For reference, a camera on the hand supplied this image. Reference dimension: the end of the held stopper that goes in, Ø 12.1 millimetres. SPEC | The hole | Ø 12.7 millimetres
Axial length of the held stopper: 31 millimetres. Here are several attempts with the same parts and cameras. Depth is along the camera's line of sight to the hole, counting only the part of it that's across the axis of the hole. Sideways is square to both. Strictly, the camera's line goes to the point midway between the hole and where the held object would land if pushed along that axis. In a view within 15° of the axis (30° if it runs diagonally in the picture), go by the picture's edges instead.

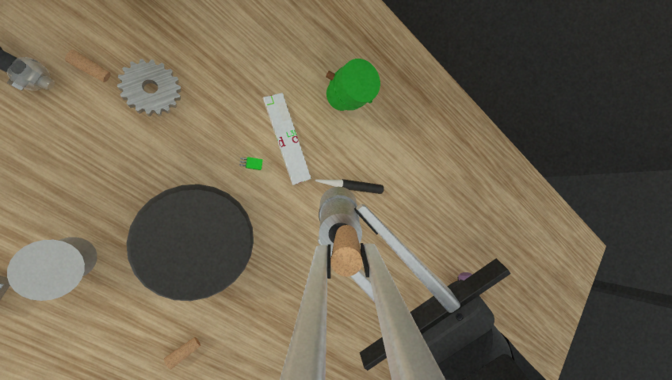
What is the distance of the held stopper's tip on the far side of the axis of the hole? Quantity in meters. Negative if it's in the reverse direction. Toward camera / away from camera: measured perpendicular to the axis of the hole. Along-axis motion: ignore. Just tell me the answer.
-0.002

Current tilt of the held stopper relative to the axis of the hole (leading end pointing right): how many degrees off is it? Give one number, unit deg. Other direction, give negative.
2.6

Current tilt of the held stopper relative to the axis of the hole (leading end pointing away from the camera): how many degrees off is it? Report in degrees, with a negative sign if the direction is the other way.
1.3

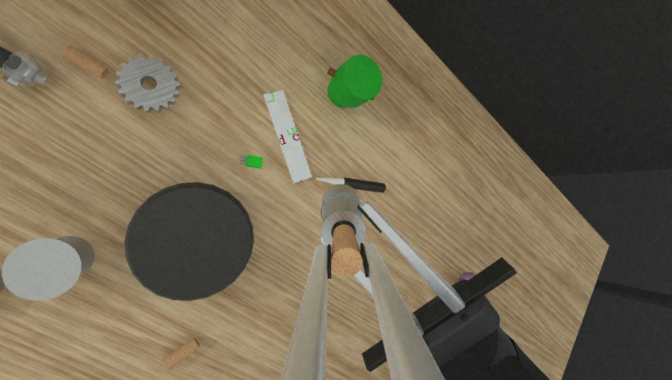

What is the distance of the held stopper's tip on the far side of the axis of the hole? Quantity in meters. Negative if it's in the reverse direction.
0.000

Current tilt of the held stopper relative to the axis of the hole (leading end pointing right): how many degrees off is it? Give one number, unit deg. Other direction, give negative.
0.0

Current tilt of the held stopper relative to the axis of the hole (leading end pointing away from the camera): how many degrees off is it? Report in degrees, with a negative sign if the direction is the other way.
0.0

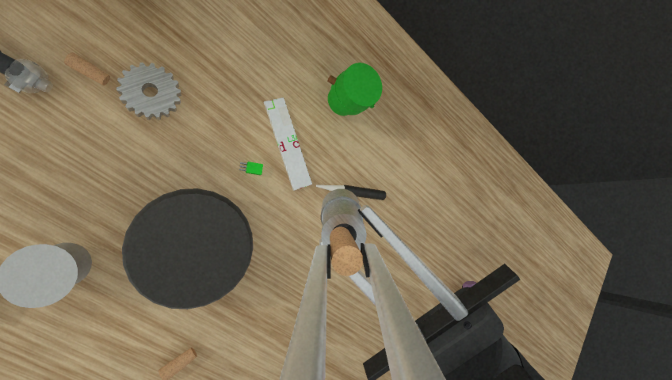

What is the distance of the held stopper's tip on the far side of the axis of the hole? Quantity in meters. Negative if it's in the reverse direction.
0.000

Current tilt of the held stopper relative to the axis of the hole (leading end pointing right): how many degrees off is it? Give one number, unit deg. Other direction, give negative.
-4.1

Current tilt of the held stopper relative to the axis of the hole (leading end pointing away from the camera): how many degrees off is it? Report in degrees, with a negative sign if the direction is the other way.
1.4

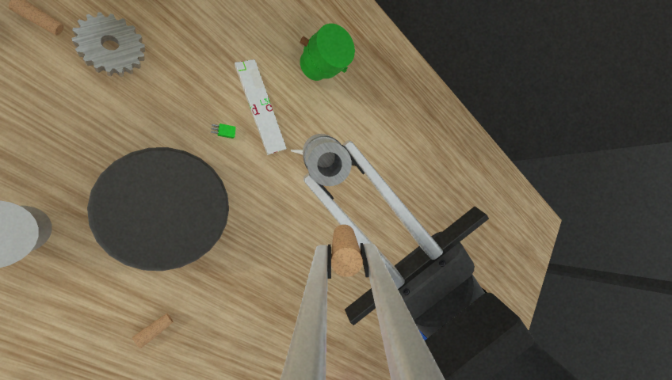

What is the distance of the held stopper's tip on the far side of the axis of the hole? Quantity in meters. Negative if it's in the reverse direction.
0.033

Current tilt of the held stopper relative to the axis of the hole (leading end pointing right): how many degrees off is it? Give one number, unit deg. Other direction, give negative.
5.7
